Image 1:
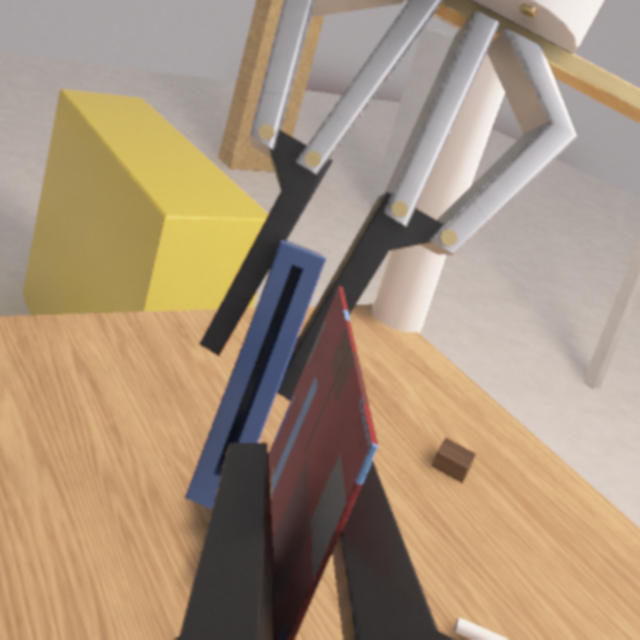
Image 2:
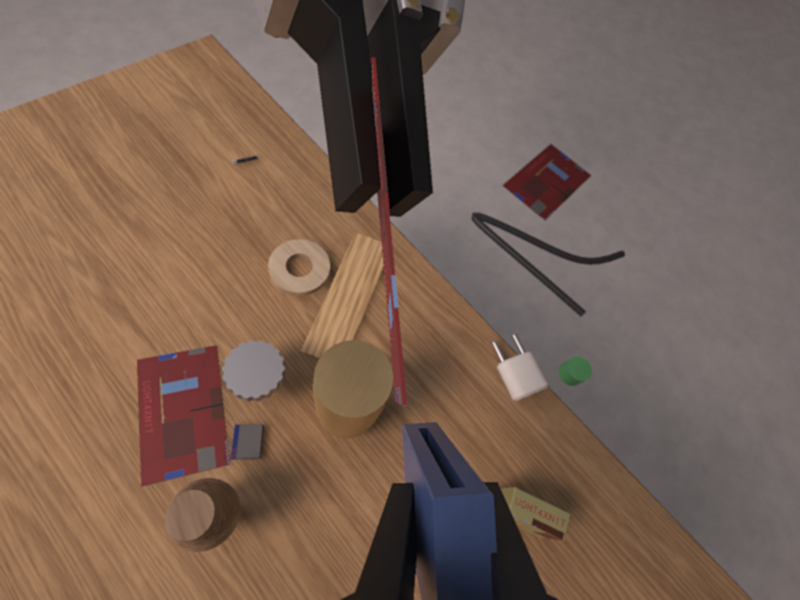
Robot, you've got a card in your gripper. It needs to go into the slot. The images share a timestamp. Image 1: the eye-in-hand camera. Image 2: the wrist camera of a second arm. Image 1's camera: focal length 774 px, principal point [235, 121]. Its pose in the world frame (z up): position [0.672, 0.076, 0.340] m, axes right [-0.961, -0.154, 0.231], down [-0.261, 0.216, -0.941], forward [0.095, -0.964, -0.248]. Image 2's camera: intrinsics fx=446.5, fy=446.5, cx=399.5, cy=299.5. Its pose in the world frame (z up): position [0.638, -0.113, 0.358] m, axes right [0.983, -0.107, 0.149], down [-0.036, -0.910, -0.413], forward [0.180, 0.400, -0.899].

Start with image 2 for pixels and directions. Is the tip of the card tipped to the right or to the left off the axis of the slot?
Right
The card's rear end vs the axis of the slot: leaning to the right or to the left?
Left
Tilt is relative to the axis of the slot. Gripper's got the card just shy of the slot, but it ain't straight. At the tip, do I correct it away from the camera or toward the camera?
Away
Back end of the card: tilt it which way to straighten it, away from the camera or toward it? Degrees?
Toward the camera, 8°
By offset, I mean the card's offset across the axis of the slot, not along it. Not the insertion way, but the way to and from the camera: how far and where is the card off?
2.6 mm too close to the camera
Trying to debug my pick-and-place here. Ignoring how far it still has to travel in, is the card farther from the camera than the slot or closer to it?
Closer
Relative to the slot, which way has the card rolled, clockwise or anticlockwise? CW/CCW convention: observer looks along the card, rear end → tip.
Clockwise
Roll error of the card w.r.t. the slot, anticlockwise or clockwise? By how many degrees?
Clockwise, 2°
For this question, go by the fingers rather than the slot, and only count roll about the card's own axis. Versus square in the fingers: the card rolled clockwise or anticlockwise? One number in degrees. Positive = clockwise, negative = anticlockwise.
+26
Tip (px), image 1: [297, 389]
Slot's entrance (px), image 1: [259, 369]
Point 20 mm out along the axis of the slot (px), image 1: [256, 386]
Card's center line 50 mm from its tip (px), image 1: [295, 494]
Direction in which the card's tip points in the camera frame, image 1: [0.08, -0.02, 1.00]
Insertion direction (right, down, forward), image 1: [0.06, 0.13, 0.99]
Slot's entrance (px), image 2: [436, 451]
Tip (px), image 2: [400, 403]
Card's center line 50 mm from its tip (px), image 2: [384, 230]
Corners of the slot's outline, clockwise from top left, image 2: [417, 428], [427, 427], [465, 487], [450, 488]
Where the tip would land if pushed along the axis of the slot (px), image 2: [402, 455]
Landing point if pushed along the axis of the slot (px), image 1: [296, 378]
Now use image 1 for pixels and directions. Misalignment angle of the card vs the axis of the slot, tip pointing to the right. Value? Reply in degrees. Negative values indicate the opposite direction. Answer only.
+1
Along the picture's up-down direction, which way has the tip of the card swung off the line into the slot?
Upward
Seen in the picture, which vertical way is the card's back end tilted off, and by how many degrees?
Down, 9°
